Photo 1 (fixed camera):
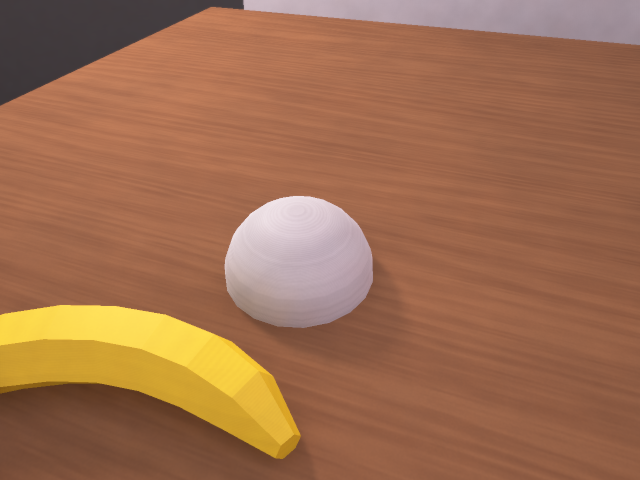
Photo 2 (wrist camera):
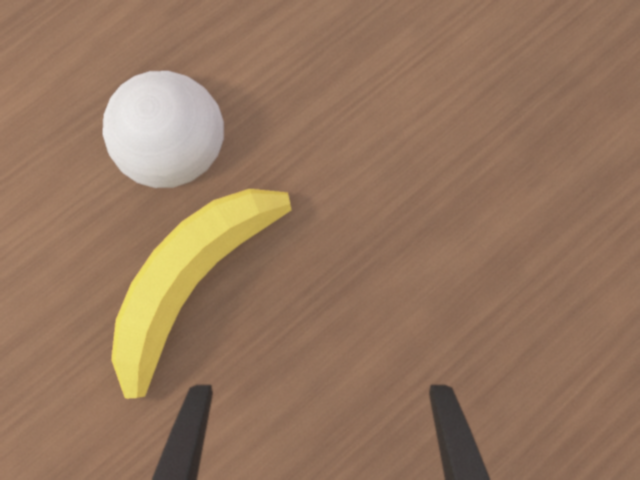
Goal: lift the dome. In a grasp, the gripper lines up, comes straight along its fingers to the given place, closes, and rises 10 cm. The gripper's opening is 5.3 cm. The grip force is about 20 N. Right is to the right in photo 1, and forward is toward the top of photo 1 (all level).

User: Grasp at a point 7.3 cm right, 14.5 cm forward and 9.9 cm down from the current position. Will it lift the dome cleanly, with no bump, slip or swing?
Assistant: No.
